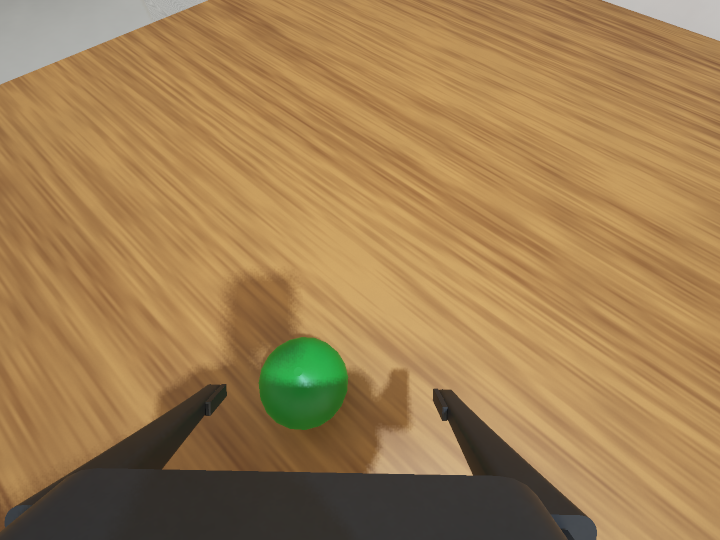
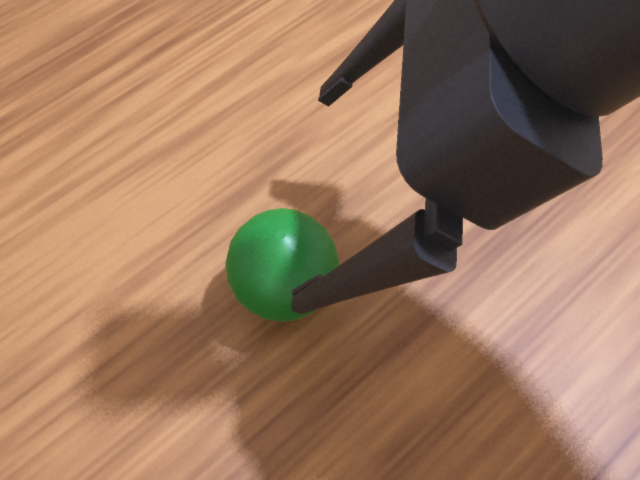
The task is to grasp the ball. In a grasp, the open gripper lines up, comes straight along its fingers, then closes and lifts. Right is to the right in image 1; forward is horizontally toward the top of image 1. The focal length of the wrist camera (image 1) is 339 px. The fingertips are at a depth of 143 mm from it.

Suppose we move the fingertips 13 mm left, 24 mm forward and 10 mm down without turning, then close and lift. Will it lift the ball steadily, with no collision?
No.

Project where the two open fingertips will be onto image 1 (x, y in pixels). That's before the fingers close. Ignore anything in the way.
(217, 341) and (397, 345)
